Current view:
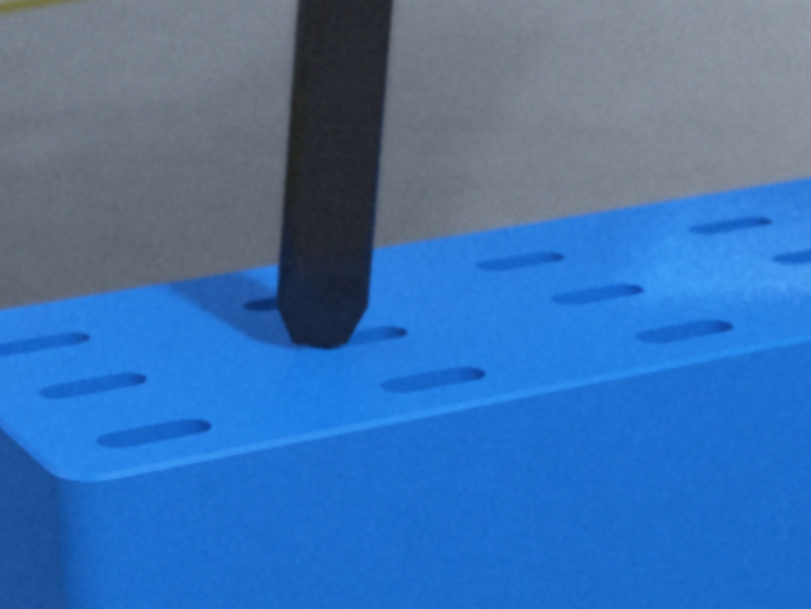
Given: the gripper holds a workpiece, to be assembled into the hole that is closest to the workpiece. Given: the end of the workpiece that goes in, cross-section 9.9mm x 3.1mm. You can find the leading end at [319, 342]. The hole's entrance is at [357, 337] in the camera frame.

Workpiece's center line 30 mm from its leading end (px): [341, 55]
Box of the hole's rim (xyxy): [308, 326, 406, 349]
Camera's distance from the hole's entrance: 22.7 cm
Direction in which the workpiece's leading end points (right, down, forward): [-0.06, 0.97, 0.25]
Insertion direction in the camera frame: [0.04, 0.96, 0.29]
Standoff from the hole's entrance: 0.4 mm
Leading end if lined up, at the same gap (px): [357, 334]
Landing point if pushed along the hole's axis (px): [319, 346]
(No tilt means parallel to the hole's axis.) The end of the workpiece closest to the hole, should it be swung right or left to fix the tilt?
It should be swung right.
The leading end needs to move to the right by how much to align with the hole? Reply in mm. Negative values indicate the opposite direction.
4.0
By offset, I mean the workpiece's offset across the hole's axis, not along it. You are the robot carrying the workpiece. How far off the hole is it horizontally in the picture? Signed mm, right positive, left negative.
-4.0 mm
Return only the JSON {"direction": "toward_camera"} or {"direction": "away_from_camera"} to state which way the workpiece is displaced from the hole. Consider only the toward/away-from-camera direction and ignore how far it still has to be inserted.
{"direction": "toward_camera"}
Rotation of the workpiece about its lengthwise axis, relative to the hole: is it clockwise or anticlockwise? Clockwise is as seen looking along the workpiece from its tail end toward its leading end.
Clockwise
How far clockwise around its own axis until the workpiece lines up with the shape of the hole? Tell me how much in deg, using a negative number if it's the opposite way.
-10
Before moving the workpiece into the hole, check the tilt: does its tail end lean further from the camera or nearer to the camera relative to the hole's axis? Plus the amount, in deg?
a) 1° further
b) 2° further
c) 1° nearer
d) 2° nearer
b
